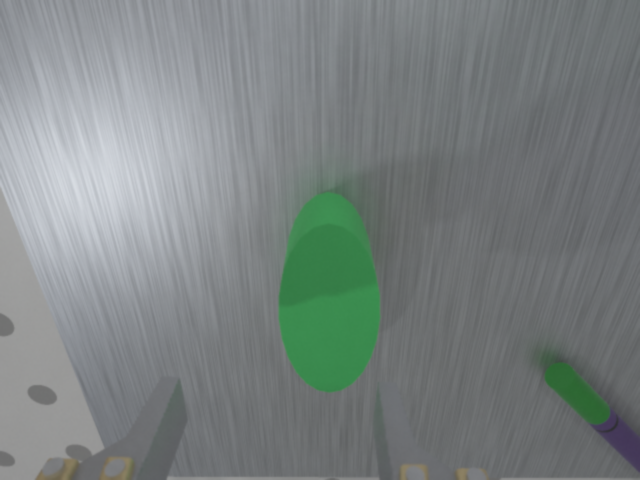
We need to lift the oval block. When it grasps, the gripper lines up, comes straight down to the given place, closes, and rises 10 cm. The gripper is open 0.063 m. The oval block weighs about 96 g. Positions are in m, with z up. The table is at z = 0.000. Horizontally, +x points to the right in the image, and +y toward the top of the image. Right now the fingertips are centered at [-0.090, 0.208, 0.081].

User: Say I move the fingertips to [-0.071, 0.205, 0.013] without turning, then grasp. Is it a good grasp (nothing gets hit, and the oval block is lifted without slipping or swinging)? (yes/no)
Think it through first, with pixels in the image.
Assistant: Open fingertips: [266, 289] and [397, 292]
Their height above the table: 0.013 m
Way in: clear.
The fingers overlap it by 0.021 m from their tips.
Width at the pads: 0.043 m
Once gripped, the pads press on it head-on.
Weight: about 96 g
Center of mass: [328, 295], 0.000 m horizontally from the middle of where it's gripped
The pads can hold that.
Answer: yes
